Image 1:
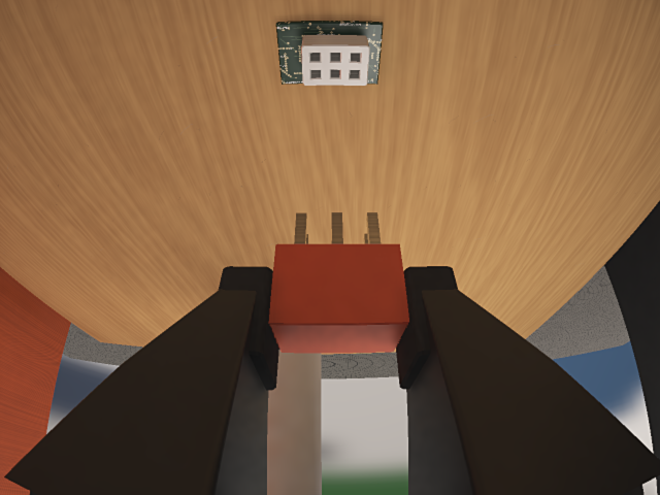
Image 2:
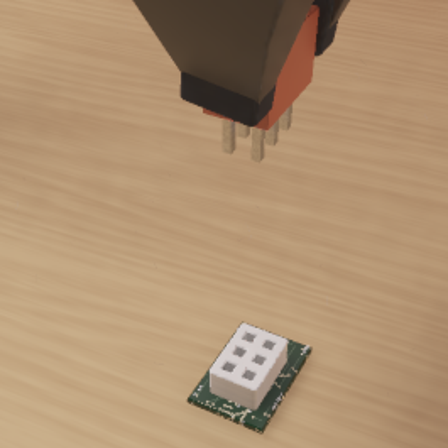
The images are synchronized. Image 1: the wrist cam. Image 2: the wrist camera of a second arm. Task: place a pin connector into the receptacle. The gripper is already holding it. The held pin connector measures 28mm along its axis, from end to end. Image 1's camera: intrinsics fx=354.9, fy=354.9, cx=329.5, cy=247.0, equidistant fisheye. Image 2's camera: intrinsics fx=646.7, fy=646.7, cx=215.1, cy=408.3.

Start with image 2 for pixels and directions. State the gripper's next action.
It's lined up and straight, so slide it straight in.
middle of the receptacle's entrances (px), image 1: [335, 66]
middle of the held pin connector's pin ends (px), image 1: [336, 226]
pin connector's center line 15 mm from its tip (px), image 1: [337, 282]
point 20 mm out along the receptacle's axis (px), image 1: [336, 89]
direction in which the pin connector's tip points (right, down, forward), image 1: [0.00, -0.83, 0.56]
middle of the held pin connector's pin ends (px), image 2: [257, 139]
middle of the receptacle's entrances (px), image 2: [249, 355]
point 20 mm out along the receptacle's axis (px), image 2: [250, 315]
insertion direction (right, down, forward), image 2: [0.02, 0.60, 0.80]
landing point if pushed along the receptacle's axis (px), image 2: [250, 354]
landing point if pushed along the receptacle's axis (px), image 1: [333, 66]
